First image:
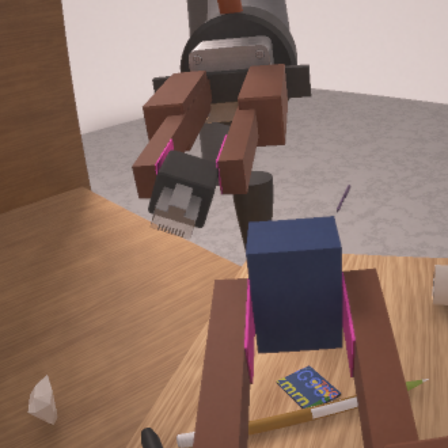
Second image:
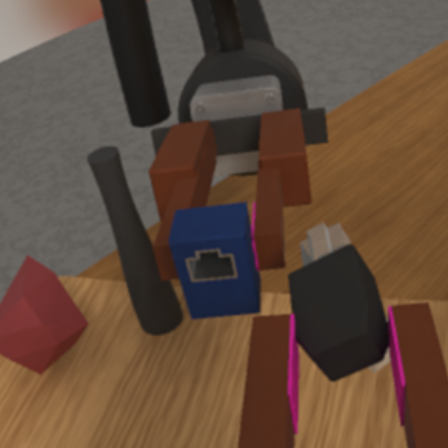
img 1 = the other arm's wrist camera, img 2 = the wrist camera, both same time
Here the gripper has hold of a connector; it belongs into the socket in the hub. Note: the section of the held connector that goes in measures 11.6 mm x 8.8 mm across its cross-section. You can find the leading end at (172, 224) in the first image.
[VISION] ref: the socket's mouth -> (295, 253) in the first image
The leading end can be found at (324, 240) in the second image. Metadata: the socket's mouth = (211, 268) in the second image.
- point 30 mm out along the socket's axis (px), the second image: (203, 344)
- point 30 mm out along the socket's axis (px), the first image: (291, 204)
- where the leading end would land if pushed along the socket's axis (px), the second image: (323, 230)

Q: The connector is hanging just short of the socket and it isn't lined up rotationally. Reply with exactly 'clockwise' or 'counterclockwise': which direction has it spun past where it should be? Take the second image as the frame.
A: counterclockwise

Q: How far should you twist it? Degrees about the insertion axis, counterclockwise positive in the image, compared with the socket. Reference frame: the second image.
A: -24
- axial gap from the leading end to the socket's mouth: 5 mm
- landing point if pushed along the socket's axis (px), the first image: (169, 232)

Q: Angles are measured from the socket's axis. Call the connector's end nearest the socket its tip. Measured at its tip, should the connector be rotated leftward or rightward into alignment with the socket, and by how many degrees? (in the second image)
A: Rightward, 2°

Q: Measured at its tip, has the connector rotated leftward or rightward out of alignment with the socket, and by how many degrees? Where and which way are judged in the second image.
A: Leftward, 2°
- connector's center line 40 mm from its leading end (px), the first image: (190, 171)
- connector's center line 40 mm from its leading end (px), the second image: (346, 351)

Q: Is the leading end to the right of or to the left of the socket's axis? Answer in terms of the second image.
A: right

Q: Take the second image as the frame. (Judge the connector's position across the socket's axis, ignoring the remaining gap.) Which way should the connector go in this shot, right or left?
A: It should go left.

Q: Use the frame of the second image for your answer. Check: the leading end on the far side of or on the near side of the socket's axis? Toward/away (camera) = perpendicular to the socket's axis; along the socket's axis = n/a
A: near side

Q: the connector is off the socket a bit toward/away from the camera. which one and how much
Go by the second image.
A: toward, 13 mm

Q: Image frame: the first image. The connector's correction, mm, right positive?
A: 34 mm
